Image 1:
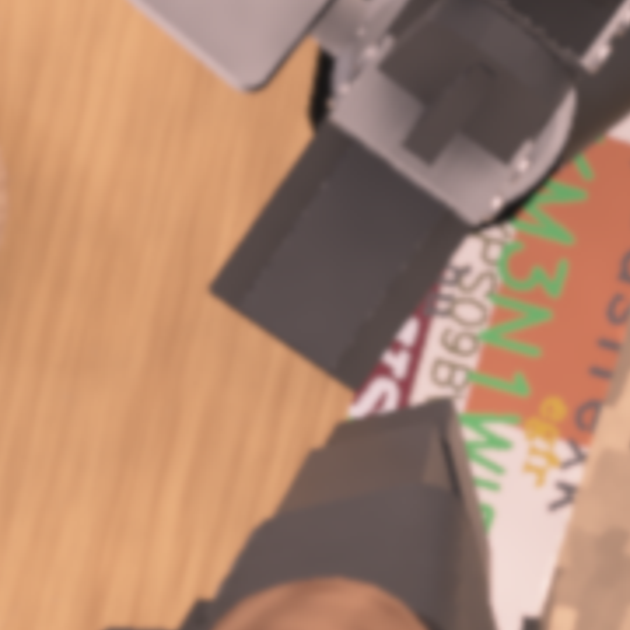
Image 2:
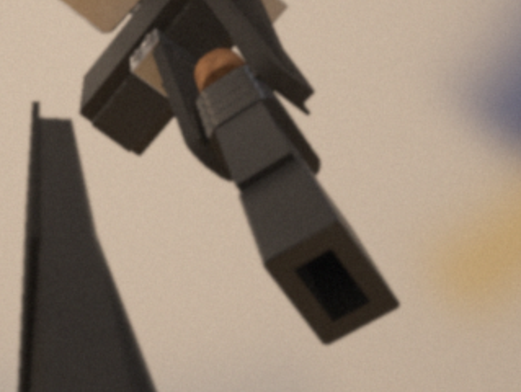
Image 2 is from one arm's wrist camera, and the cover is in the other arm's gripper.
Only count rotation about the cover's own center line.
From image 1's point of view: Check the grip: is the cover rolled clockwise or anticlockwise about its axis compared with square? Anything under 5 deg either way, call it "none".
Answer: Anticlockwise
